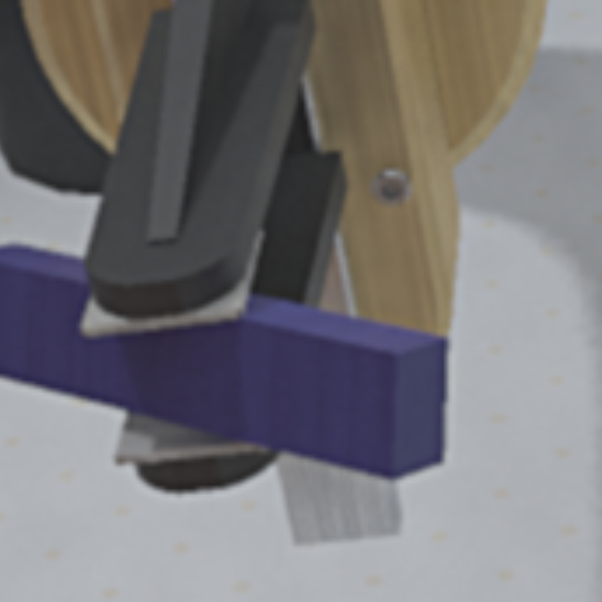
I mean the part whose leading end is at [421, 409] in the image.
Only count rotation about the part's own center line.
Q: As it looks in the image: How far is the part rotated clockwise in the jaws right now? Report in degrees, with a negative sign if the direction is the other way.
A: 19
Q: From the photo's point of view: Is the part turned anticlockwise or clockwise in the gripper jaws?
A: clockwise
